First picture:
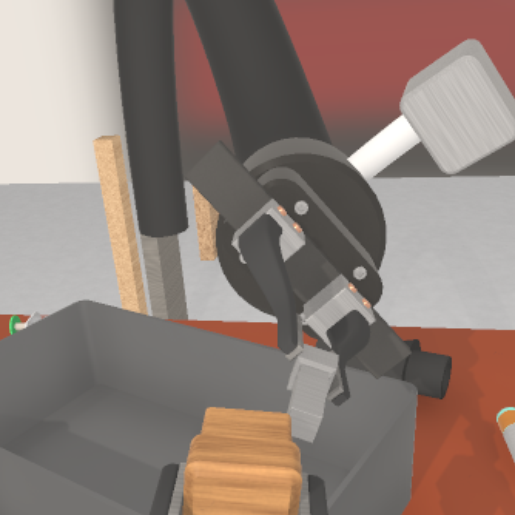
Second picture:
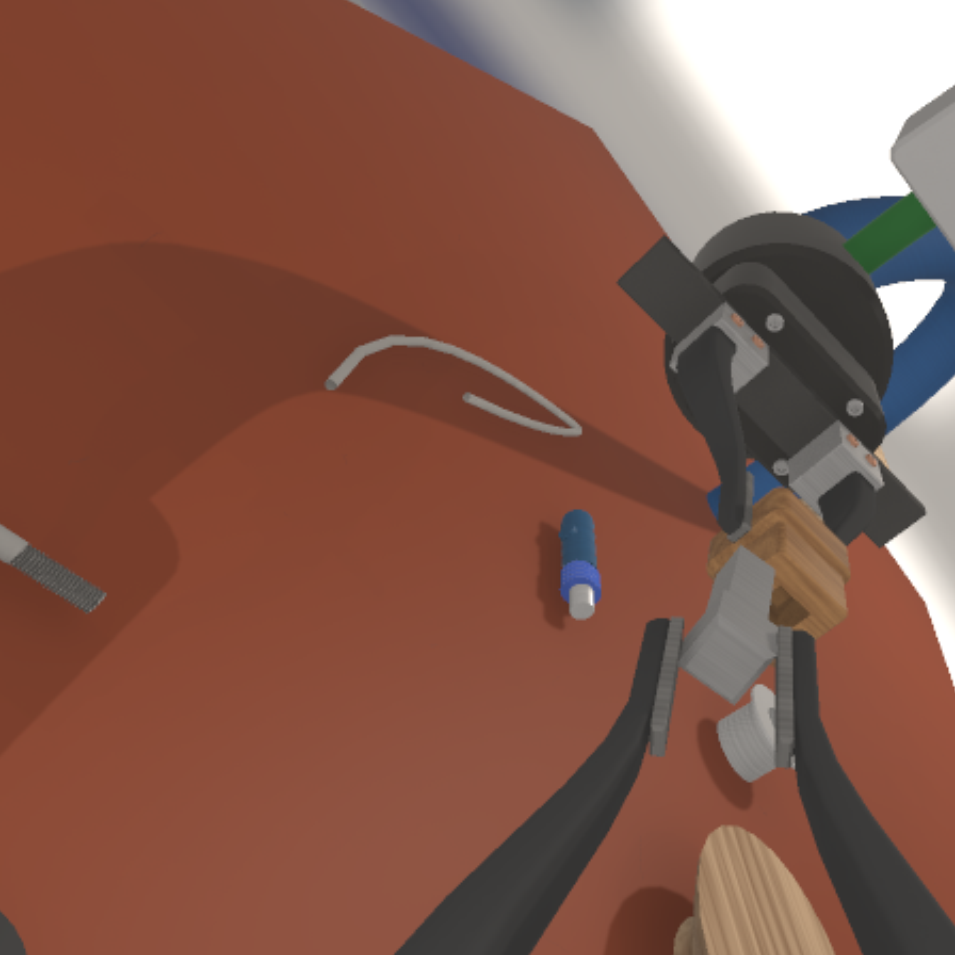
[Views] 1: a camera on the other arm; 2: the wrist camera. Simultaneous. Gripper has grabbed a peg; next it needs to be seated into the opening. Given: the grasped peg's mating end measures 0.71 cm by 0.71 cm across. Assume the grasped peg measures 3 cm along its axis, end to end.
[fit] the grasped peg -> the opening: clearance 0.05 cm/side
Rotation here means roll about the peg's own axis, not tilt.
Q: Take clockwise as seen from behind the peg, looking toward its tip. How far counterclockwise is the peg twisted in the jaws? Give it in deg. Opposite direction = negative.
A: -32
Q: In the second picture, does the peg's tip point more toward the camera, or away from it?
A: away
